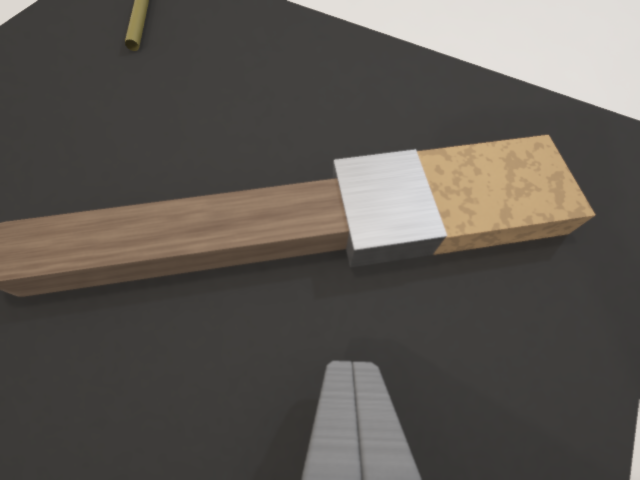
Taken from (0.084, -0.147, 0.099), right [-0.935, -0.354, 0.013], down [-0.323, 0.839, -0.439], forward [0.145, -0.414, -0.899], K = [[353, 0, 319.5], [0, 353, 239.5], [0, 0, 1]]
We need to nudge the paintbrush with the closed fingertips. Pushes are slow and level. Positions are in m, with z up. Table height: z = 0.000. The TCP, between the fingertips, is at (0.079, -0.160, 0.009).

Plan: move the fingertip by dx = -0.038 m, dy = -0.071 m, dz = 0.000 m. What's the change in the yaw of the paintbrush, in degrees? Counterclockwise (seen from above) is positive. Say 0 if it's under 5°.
8

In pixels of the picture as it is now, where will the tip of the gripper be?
(538, 187)
